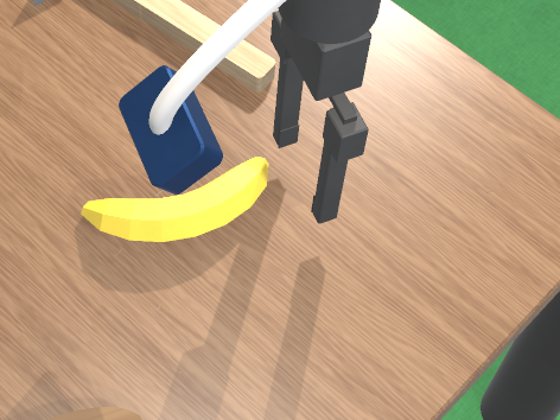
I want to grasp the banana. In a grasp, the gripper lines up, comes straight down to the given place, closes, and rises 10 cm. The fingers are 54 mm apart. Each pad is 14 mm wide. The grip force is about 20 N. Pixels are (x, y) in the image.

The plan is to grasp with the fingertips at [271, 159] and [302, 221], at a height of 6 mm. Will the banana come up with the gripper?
No
